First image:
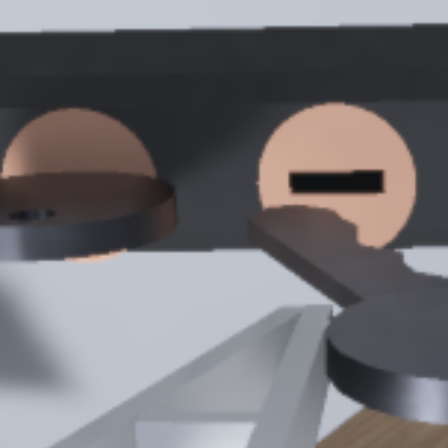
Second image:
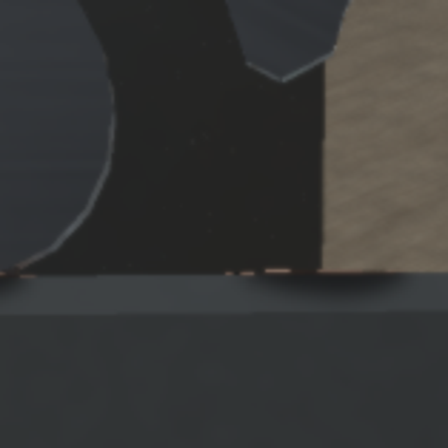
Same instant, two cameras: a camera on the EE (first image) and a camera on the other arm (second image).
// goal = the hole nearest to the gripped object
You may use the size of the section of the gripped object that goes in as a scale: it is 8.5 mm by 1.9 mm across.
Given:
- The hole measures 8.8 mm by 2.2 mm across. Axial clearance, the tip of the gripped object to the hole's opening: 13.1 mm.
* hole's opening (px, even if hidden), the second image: (319, 277)
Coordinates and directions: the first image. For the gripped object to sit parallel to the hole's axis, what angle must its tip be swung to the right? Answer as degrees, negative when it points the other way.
+27
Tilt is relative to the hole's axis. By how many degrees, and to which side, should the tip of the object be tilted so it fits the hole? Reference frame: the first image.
27° to the right
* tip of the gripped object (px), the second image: (264, 71)
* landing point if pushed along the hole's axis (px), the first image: (300, 183)
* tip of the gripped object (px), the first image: (283, 216)
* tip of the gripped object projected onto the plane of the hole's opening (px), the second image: (268, 278)
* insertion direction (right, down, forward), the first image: [0.04, -0.37, 0.93]
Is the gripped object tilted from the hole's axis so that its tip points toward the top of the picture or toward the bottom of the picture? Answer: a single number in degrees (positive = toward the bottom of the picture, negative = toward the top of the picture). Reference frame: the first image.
-1
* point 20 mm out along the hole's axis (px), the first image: (313, 235)
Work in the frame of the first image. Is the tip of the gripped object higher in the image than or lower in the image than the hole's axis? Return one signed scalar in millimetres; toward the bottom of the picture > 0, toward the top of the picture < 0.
0
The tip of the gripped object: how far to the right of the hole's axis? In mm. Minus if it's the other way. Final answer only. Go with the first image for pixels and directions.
-3
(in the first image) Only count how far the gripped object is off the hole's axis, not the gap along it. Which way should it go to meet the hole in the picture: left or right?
Right
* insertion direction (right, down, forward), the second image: [0.01, 0.99, 0.16]
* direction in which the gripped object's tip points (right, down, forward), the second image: [-0.44, 0.88, 0.15]
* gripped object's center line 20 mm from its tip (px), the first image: (373, 275)
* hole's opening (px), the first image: (337, 182)
